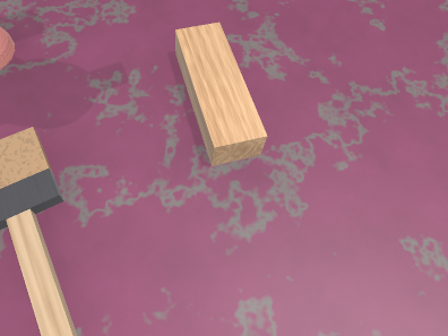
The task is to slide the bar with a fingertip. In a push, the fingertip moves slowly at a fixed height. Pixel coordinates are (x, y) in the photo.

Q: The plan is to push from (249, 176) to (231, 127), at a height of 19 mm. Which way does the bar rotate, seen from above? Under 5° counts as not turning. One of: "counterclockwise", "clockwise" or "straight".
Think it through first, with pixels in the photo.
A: In the photo, it goes mostly up.
The center of mass is at (215, 89).
The push's line passes through the center of mass.
Pushing up, through the center of mass, slides it with almost no turn.
Answer: straight
